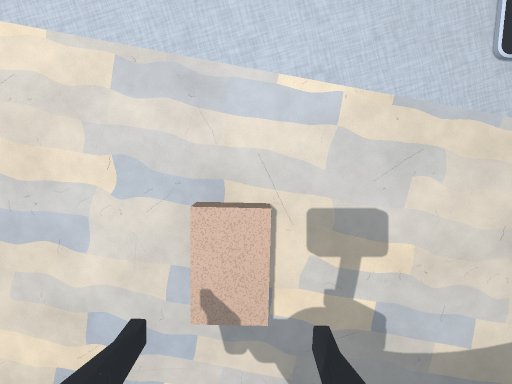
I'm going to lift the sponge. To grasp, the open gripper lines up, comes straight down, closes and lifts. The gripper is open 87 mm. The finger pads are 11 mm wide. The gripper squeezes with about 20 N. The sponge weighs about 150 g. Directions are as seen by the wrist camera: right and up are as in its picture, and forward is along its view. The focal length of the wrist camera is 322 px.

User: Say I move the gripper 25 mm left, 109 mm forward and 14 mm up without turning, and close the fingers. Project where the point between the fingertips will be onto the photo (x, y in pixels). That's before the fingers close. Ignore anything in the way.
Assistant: [210, 261]

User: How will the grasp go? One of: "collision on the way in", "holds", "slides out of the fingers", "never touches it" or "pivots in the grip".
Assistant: collision on the way in
